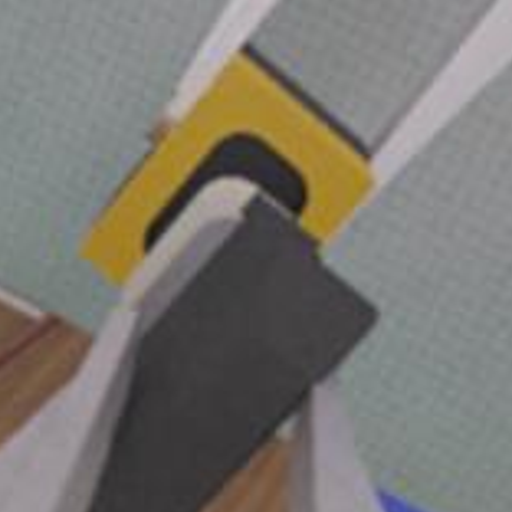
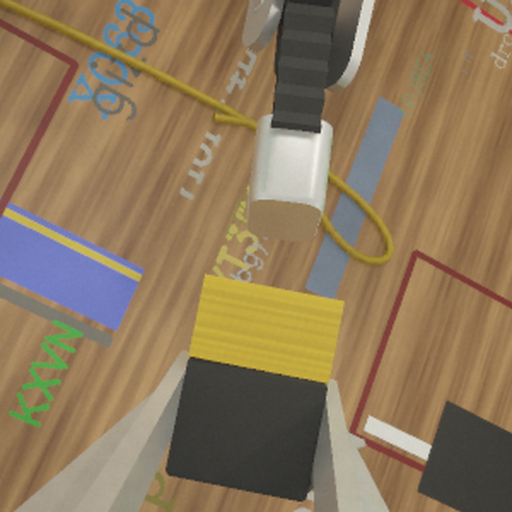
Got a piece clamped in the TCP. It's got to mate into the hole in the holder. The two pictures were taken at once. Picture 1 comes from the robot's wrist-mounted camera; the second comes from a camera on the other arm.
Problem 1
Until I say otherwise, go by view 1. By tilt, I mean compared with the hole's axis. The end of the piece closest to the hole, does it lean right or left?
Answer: It leans left.

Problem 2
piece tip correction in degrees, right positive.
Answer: 2

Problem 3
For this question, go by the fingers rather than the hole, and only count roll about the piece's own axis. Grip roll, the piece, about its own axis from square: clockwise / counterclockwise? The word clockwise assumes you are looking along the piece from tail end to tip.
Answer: Clockwise

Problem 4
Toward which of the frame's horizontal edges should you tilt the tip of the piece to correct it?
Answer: Toward the bottom edge

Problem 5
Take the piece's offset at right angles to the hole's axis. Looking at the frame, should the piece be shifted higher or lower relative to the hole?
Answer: Higher

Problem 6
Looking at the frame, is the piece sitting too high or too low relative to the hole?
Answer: Too low

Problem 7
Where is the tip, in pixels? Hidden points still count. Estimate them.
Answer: [213, 267]

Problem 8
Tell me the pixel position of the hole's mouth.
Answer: [225, 219]

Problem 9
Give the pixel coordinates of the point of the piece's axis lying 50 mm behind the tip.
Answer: [199, 435]

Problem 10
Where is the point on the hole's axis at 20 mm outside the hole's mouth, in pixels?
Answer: [217, 253]

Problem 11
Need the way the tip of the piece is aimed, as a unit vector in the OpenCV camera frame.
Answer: [0.04, -0.42, 0.91]

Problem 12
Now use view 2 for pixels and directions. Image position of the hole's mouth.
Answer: [271, 306]

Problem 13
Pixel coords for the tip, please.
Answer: [282, 221]

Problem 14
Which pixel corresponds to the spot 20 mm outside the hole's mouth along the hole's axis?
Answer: [289, 213]

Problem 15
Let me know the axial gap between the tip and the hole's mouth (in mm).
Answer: 19 mm

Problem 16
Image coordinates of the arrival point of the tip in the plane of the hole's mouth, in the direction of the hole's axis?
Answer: [266, 307]

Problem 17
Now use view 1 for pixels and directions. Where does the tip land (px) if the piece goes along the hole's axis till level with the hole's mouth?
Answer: [220, 235]

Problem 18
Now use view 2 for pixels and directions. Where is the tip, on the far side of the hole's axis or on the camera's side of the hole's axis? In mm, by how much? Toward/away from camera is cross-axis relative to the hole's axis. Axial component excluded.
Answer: Far side, 2 mm

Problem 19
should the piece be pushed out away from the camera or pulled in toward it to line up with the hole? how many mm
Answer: pulled in toward the camera, 2 mm

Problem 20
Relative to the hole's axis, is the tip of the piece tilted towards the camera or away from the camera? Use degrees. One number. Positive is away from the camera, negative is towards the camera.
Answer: -3

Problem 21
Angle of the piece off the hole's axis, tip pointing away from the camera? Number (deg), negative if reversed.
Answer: -3
